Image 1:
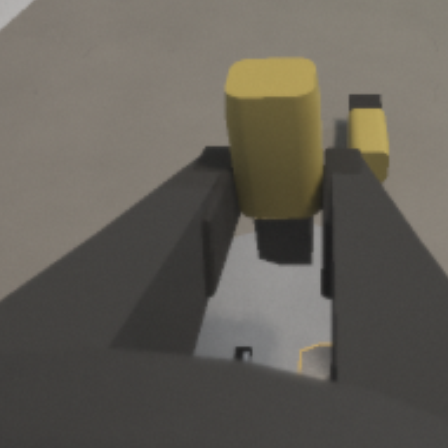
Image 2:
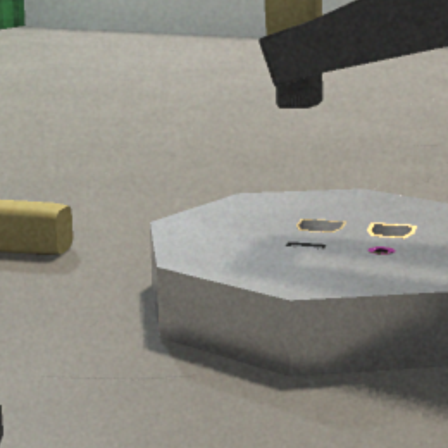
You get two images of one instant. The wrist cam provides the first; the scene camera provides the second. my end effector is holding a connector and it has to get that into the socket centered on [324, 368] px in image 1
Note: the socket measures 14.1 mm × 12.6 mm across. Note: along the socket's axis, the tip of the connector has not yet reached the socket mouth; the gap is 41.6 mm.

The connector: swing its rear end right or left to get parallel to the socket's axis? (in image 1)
right
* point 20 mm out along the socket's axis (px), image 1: [325, 322]
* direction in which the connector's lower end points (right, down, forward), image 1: [0.03, 0.78, 0.63]
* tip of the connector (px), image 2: [298, 104]
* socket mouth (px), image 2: [320, 225]
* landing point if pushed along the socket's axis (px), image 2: [297, 232]
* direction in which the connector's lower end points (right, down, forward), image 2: [0.05, 0.95, 0.30]
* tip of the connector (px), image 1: [287, 244]

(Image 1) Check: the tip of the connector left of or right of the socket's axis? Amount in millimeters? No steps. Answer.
left, 9.0 mm
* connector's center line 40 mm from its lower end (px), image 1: [272, 92]
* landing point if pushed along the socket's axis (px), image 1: [291, 349]

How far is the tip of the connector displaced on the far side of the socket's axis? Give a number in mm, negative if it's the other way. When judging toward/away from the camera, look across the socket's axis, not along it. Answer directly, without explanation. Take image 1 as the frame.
5.9

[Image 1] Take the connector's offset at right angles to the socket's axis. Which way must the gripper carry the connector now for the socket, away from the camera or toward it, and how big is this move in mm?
Toward the camera, 5.9 mm.

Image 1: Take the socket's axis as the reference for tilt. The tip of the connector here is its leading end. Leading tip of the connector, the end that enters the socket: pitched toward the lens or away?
Toward the lens
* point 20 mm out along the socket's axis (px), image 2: [320, 166]

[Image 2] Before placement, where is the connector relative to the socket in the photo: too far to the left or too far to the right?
It's too far to the left.

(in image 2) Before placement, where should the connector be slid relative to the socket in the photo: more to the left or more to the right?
It should be slid more to the right.
